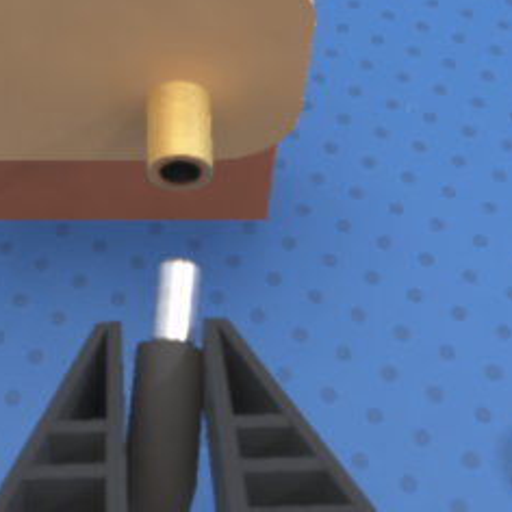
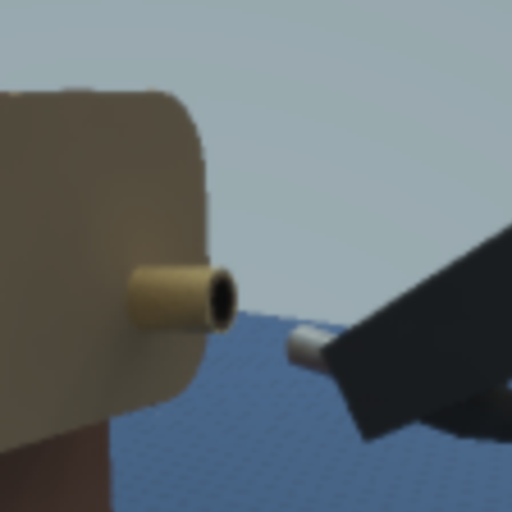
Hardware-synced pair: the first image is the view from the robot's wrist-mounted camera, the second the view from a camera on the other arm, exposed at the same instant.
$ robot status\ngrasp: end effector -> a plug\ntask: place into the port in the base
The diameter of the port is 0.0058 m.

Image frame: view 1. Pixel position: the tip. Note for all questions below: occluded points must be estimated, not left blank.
(180, 262)

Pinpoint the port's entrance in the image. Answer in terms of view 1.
(179, 172)

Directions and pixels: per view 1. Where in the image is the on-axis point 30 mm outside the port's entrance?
(185, 396)

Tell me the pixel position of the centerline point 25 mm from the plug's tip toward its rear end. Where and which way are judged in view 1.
(159, 471)

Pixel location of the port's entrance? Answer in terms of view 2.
(222, 301)

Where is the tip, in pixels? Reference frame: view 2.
(294, 343)

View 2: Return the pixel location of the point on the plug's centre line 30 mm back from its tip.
(497, 412)

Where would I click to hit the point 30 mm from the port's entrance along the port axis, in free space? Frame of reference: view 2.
(435, 310)

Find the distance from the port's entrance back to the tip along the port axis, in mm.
10.5 mm

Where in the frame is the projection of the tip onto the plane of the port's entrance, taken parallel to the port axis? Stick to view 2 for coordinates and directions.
(222, 339)

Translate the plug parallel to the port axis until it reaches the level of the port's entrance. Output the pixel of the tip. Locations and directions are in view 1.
(178, 193)

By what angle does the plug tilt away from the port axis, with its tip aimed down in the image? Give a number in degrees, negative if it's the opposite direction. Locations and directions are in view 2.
-13.0

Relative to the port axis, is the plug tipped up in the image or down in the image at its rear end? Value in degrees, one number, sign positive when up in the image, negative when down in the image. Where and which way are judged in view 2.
-13.0

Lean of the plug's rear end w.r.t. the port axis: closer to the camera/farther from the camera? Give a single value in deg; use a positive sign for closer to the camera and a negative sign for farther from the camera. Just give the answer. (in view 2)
5.0

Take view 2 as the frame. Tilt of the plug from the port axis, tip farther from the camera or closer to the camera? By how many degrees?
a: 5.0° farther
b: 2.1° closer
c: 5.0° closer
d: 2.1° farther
a
